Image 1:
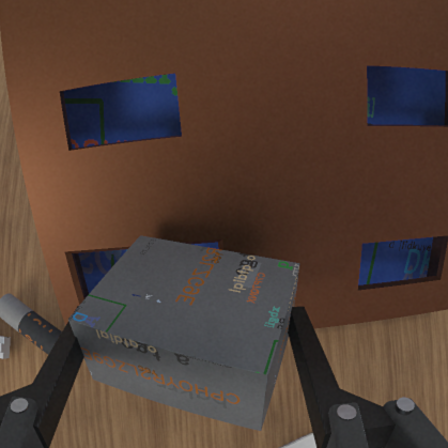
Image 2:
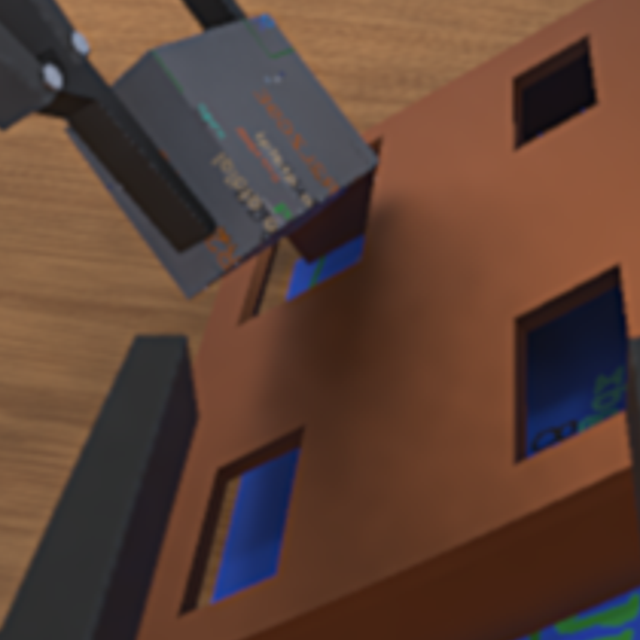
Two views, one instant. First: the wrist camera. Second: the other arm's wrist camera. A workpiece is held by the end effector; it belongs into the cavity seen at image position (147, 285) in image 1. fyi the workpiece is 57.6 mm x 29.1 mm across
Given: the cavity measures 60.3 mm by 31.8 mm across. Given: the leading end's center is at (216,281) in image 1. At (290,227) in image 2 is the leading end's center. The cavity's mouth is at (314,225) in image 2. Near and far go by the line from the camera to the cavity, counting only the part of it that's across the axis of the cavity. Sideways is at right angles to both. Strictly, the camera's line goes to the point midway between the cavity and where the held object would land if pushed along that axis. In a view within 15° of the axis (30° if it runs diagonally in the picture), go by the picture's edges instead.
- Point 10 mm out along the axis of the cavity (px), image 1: (143,298)
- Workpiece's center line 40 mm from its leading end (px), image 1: (171,365)
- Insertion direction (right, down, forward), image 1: [-0.01, -0.41, 0.91]
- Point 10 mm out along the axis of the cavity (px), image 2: (290,195)
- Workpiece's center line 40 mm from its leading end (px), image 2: (184,86)
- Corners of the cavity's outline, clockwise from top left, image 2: (280,197), (376,141), (354,259), (244,319)
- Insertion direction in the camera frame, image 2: [0.53, 0.77, 0.35]
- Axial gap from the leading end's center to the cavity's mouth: 14 mm
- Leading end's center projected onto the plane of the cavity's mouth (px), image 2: (325,272)
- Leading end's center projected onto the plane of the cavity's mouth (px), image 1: (216,263)
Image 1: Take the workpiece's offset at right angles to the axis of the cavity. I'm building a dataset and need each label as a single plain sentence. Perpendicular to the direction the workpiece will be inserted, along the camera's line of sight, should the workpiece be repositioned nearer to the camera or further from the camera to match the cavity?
It should be repositioned further from the camera.
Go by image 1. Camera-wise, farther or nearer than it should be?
Nearer
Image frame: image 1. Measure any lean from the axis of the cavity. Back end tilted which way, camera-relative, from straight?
Away from the camera.
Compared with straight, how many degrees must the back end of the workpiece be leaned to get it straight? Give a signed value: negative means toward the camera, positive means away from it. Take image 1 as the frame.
-13°
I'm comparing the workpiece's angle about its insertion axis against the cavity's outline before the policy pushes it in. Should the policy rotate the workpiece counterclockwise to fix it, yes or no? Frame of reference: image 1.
Yes.
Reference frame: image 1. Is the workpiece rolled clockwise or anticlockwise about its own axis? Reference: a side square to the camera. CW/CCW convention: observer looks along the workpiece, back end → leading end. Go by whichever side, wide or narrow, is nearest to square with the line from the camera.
Anticlockwise
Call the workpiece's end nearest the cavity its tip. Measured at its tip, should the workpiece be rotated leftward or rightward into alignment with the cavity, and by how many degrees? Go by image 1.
Leftward, 17°
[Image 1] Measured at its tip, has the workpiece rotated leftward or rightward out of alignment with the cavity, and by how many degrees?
Rightward, 17°
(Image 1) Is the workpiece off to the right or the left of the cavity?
It's off to the right.
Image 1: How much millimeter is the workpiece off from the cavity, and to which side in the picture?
26 mm to the right
